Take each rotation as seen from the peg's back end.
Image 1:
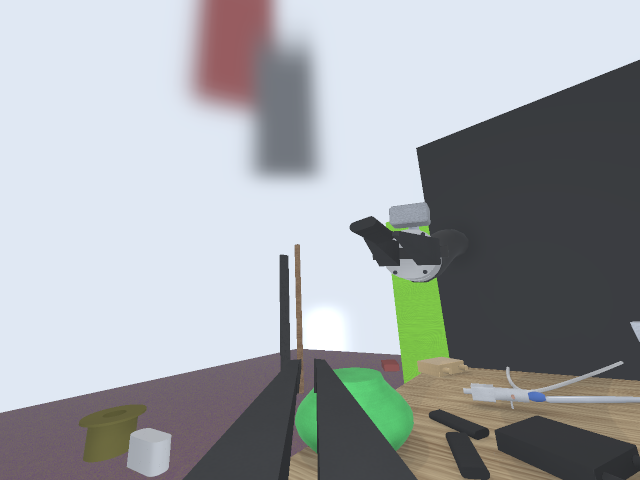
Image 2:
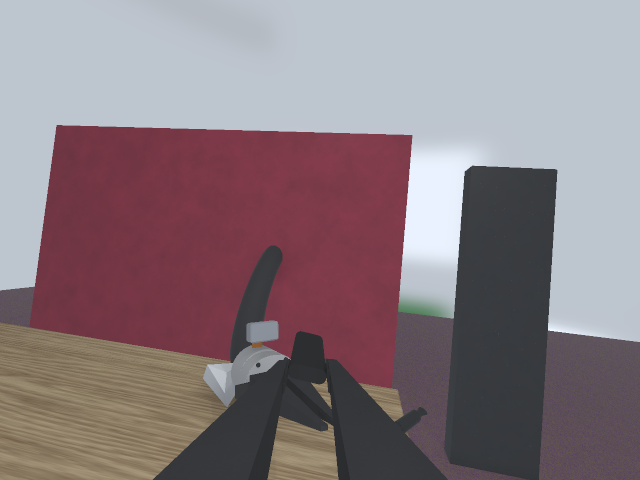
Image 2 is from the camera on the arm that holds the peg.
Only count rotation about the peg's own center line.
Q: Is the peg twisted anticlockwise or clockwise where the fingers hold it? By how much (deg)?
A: clockwise, 14 degrees
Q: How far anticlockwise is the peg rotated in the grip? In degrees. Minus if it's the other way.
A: -14
